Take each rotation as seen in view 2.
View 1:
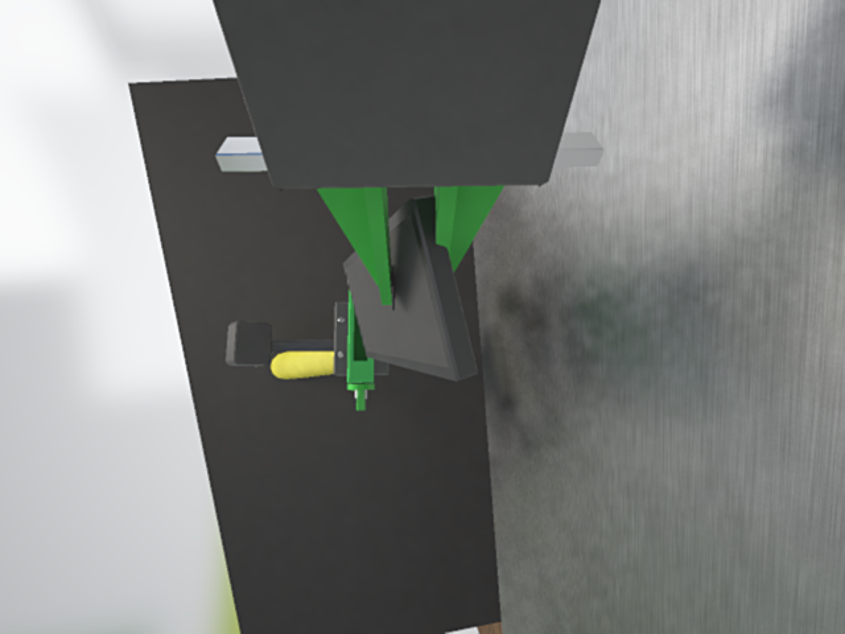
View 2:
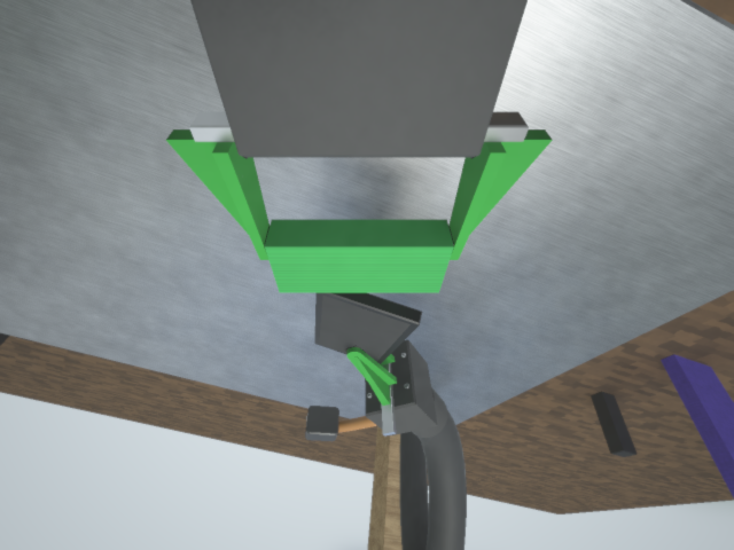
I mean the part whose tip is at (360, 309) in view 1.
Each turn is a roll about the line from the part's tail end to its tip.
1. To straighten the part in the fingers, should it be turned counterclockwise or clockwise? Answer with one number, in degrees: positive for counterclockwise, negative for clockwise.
14

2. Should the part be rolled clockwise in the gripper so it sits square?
no
